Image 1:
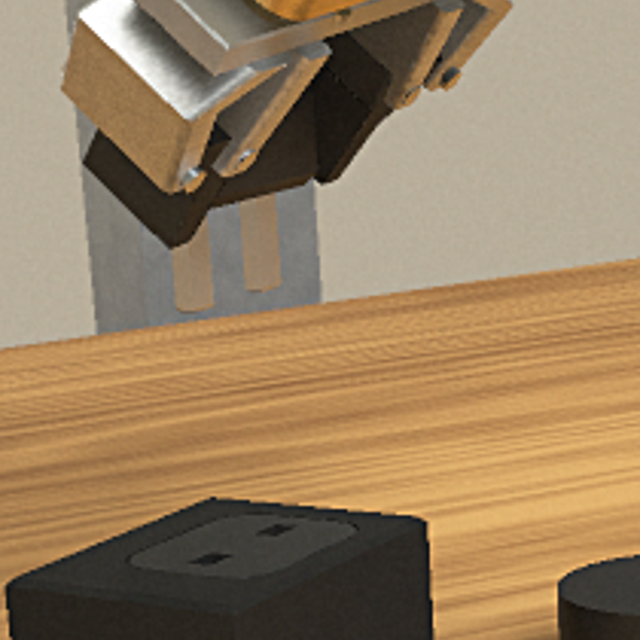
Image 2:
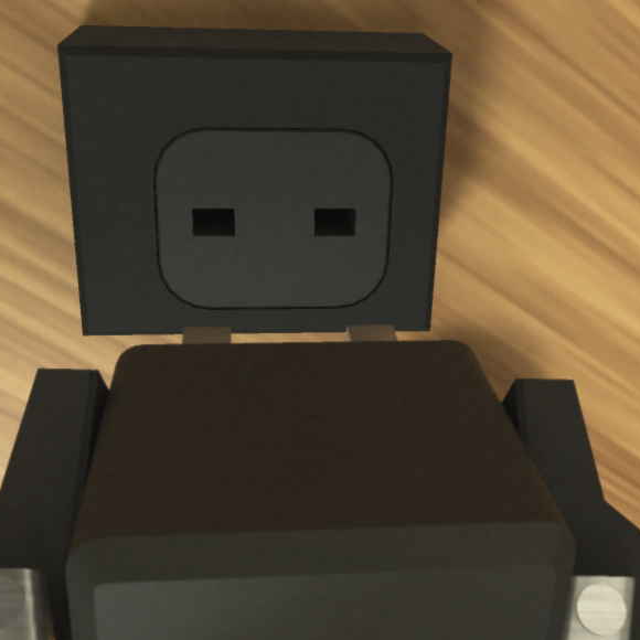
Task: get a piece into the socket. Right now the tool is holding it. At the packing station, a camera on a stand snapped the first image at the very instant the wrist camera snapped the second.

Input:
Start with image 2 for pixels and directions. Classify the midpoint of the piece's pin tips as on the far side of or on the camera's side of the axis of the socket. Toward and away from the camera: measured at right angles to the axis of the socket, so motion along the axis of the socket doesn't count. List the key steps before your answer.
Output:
Image 2: tip at (288, 338), socket at (274, 222)
Image 1: tip at (230, 299), socket at (243, 544)
Let g be the gap along the axis, d the offset away from image 2's camera, and s the offset to the right in image 2
s ≈ -0.3 mm
In image 2 it looks 15.8 mm out along the axis: 0.31 g + 0.95 d = 15.8
In image 1 it looks 45.5 mm out along the axis: 0.97 g - 0.12 d + 0.22 s = 45.5
Solving: g = 47.1 mm, d = 1.3 mm
Answer: far side
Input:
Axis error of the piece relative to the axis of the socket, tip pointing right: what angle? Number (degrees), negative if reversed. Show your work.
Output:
Tip at (288, 338)
50 mm back along its center line: (320, 572)
If it were straight, that would be at (320, 572)
The difference has a component of 0.0 px right
At about 11.23 px/mm, that's 0.0 / 11.23 = 0.0 mm
Its back end leans asin(0.0 / 50) = 0° that way
Answer: 0
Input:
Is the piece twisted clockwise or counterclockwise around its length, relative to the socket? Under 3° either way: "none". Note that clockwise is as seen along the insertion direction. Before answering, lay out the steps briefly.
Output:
Across its tip, its midline runs from (184, 339) to (390, 336)
Matched to the socket, that would run from (184, 339) to (390, 336)
So it's rolled about 0°
Answer: none
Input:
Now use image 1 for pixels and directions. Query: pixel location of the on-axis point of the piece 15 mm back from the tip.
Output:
(224, 217)
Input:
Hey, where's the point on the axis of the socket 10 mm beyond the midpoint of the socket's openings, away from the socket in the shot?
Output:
(239, 493)
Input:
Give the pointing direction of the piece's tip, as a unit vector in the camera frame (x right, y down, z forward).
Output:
[0.08, 0.94, 0.32]
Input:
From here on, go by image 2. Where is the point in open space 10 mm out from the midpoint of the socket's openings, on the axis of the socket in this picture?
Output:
(277, 240)
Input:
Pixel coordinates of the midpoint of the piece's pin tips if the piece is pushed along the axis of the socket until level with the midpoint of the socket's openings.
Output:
(274, 229)
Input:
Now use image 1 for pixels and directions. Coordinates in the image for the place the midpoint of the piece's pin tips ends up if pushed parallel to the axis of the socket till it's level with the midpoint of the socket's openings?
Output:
(249, 545)
